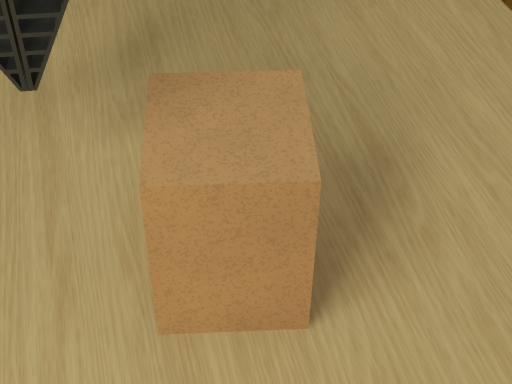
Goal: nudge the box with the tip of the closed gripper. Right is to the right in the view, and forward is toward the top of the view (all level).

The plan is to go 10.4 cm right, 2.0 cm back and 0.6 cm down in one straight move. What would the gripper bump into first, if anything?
Nothing
